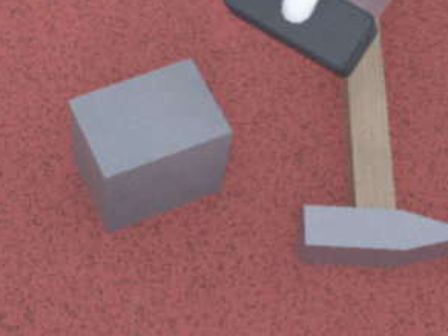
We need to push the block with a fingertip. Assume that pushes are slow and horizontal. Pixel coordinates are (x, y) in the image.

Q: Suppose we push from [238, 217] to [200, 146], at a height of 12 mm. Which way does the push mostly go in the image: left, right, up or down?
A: up

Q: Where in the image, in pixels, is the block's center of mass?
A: [147, 147]

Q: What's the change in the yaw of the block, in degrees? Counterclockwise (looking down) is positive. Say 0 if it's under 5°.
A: 43
